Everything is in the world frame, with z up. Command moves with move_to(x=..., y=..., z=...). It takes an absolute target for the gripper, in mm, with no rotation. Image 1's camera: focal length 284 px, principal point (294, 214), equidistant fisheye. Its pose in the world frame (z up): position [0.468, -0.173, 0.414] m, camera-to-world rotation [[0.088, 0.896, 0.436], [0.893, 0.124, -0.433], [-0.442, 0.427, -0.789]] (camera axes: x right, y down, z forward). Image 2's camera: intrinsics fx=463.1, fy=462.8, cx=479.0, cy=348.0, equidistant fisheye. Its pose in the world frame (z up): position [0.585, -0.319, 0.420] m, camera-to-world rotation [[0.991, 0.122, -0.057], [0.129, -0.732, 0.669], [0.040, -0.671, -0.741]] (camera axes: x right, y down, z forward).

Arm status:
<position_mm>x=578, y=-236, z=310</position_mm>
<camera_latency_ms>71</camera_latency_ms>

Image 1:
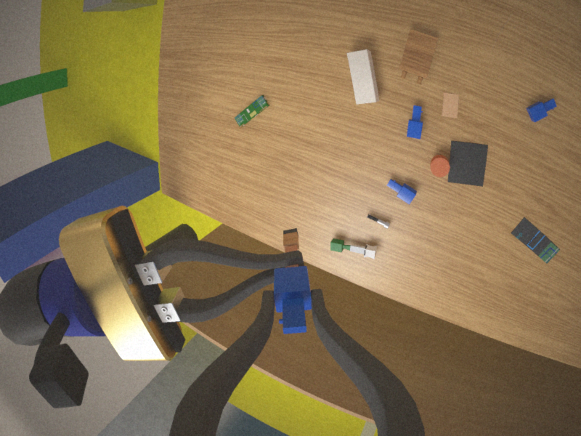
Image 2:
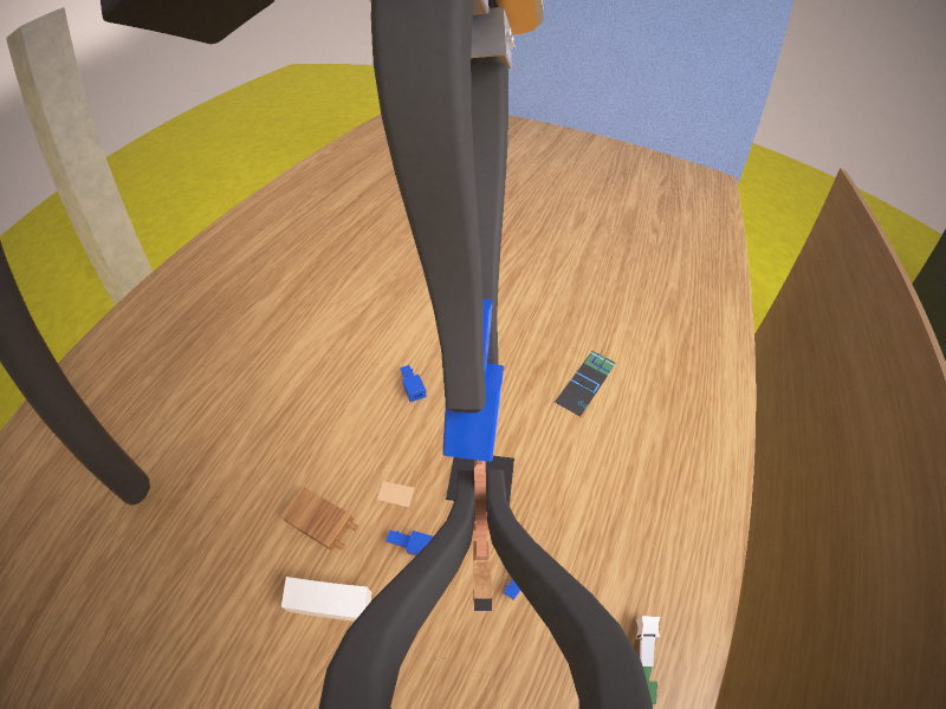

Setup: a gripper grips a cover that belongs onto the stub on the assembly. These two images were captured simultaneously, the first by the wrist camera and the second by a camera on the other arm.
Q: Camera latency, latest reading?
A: 71 ms
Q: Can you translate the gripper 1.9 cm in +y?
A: move_to(x=578, y=-217, z=310)
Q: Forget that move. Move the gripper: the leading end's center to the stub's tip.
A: move_to(x=581, y=-238, z=305)
